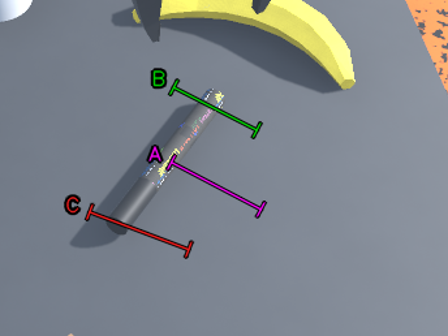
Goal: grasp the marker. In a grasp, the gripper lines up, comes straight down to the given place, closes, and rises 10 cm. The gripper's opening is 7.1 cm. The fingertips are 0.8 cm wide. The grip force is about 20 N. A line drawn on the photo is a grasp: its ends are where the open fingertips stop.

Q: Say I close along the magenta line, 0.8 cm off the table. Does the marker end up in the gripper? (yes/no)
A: no
